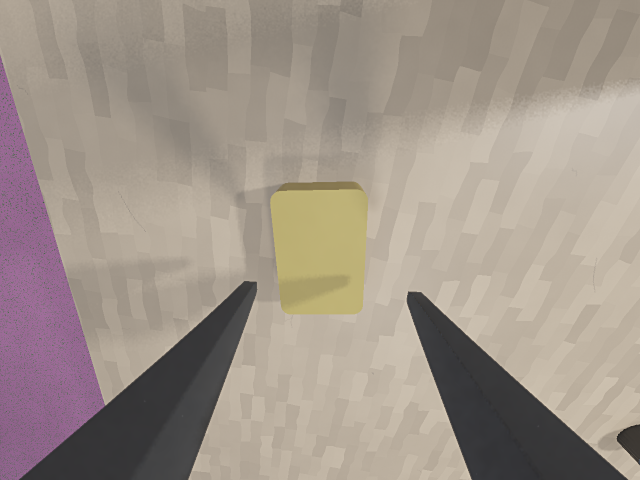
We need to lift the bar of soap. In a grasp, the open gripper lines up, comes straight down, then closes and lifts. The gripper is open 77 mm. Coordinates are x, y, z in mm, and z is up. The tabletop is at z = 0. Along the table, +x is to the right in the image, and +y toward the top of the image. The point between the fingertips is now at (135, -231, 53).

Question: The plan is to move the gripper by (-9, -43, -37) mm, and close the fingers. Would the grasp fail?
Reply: Yes.

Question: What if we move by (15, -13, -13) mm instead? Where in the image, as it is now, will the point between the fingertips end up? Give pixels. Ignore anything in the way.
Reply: (356, 296)

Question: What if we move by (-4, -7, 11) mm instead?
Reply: (324, 315)

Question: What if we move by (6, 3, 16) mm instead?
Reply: (346, 307)

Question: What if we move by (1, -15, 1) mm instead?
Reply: (333, 315)
